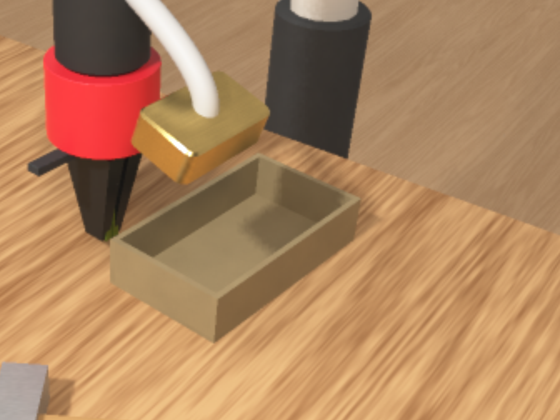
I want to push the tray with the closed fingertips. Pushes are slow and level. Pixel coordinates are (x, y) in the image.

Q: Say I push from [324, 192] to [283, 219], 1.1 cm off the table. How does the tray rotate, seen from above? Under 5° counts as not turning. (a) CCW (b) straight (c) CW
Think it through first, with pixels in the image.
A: In the image, it goes mostly left.
The center of mass is at [237, 246].
The push's line passes through the center of mass.
Pushing left, through the center of mass, slides it with almost no turn.
Answer: b
